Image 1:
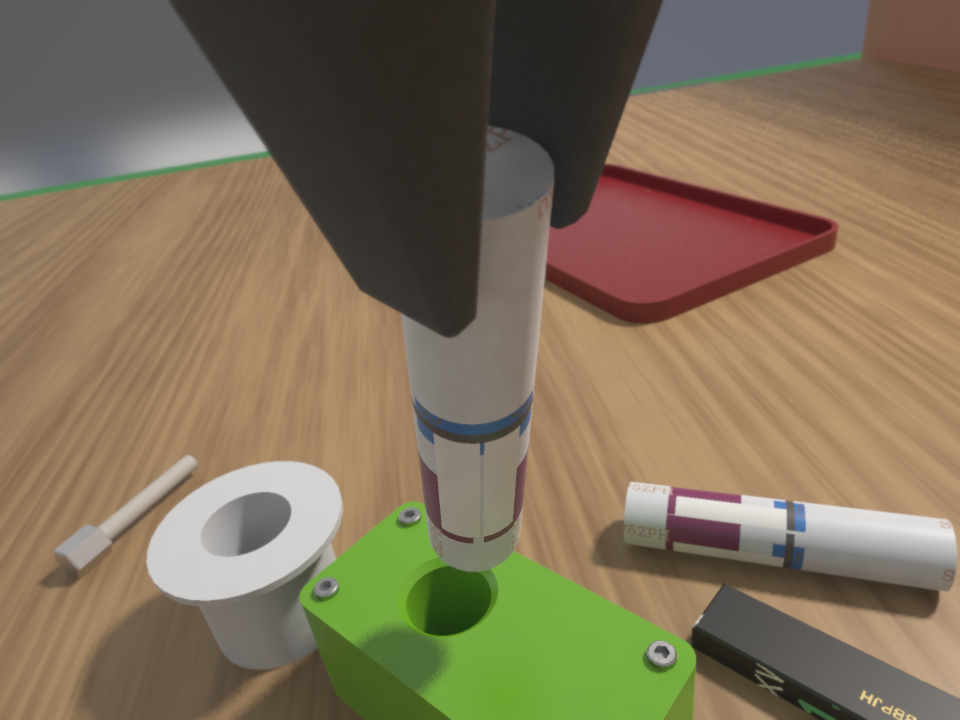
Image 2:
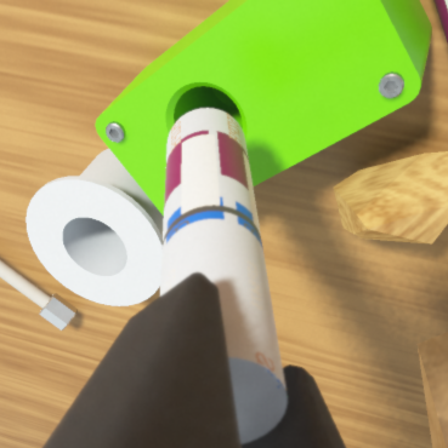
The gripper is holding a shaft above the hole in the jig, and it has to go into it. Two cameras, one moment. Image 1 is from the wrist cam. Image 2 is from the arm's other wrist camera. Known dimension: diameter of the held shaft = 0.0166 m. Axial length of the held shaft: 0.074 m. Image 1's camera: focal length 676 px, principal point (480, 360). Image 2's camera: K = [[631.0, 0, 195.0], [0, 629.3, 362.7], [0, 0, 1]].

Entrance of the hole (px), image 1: (447, 593)
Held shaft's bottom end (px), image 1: (474, 527)
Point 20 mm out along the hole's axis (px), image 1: (431, 522)
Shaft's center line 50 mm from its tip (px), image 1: (471, 338)
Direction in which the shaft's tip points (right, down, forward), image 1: [0.00, 0.66, 0.75]
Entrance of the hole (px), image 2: (205, 125)
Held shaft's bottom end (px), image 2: (206, 147)
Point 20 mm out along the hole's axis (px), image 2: (178, 165)
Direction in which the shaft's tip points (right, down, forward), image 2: [-0.01, -0.69, 0.73]
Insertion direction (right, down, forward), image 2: [0.32, -0.69, 0.65]
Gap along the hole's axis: 23.8 mm
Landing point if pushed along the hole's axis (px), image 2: (237, 99)
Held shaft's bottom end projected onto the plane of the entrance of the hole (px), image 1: (490, 615)

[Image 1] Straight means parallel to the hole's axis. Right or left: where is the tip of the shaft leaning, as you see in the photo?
left

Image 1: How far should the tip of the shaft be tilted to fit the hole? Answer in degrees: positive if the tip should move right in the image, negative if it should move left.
+4°

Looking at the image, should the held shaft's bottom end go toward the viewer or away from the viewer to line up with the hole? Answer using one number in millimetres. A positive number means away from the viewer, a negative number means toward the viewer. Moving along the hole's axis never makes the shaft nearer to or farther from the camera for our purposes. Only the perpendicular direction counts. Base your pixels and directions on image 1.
7.7

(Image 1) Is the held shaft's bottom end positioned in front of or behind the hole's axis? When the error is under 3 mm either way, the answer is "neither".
In front

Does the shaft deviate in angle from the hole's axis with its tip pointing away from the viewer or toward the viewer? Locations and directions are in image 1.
Away

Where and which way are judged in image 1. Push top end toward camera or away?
away

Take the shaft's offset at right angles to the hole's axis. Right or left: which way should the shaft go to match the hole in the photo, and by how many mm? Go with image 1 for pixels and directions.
Left, 7.6 mm

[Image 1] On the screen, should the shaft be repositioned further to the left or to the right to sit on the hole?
It should be repositioned further to the left.

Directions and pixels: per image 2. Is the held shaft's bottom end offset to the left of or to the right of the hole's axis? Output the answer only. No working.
Right

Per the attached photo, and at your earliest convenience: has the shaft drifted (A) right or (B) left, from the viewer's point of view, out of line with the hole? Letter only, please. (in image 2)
A
